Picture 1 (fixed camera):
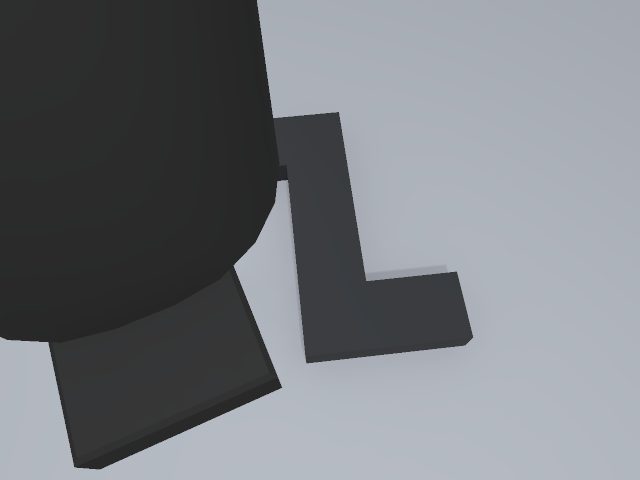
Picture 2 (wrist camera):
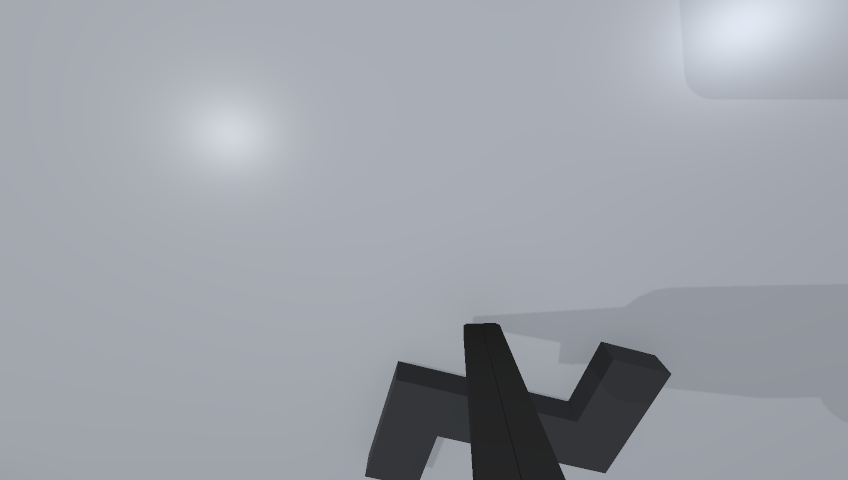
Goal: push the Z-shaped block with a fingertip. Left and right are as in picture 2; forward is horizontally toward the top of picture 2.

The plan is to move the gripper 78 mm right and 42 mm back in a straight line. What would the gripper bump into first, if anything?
The Z-shaped block
